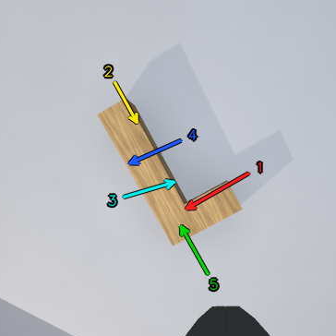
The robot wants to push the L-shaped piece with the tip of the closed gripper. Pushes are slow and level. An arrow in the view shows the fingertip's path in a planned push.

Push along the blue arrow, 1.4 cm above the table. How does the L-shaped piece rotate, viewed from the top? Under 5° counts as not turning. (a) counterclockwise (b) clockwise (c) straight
a
